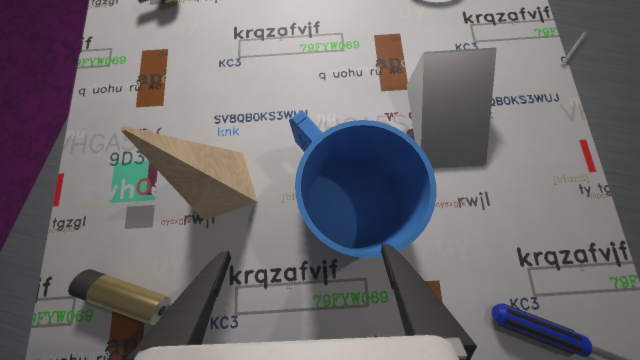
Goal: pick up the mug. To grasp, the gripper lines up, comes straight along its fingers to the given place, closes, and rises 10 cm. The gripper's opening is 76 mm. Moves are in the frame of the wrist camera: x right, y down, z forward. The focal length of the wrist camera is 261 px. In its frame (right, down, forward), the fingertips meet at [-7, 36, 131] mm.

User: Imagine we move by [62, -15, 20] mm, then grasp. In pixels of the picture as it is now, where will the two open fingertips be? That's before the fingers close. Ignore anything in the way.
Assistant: [348, 218] and [480, 212]

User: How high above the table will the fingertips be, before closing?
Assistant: 75 mm

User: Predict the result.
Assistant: It slips out of the fingers as they lift.
